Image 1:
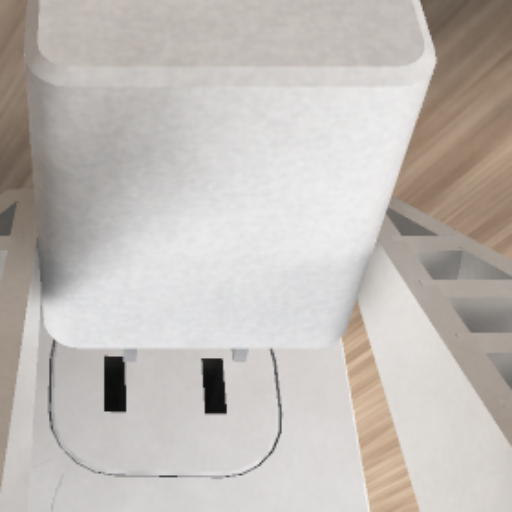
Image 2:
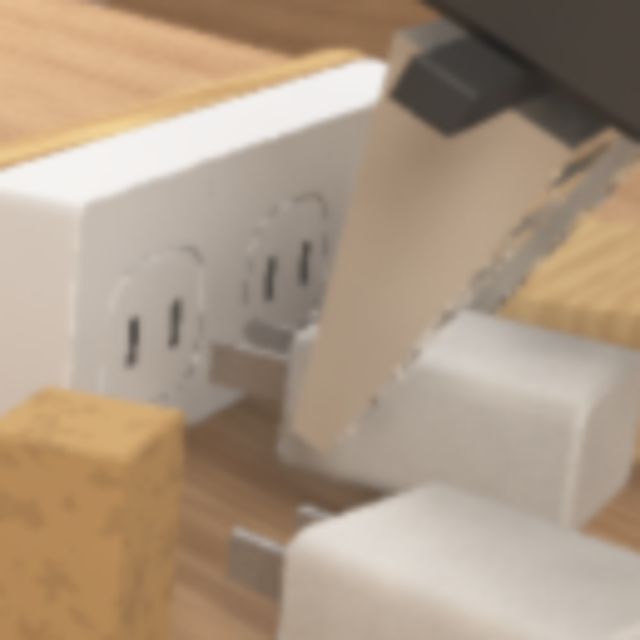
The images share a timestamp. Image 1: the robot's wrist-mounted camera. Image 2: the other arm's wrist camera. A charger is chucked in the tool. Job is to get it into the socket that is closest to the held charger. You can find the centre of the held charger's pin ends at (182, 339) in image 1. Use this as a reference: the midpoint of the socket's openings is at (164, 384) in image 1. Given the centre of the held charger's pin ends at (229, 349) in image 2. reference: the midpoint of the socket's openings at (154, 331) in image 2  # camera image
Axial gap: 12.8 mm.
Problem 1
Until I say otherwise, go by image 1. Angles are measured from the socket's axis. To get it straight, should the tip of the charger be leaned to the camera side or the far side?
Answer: Lean it 2° to the far side.
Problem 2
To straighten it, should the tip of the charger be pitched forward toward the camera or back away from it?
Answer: The tip should be pitched back away from the camera.
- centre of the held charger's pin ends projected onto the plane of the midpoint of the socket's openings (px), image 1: (172, 387)
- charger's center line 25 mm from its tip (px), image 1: (197, 214)
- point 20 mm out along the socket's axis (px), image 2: (277, 360)
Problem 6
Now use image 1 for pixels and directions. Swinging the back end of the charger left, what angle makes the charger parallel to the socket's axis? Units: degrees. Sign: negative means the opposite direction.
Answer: -3
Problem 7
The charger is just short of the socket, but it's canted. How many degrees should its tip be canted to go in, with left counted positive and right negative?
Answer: +3°
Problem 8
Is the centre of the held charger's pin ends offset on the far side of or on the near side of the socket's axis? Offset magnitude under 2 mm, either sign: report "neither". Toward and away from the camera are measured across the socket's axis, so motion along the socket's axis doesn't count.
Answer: neither
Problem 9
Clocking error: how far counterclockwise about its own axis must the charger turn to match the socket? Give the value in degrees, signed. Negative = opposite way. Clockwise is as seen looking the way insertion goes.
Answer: 0
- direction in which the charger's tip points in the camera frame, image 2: [-0.87, -0.19, 0.46]
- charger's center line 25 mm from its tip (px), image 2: (392, 391)
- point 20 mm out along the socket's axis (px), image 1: (180, 307)
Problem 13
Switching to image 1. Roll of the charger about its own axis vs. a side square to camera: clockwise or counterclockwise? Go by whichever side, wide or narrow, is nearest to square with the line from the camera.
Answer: counterclockwise
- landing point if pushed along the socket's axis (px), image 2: (151, 331)
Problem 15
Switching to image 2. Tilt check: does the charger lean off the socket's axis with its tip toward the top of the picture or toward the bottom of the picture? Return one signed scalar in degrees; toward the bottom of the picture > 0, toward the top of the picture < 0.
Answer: -1
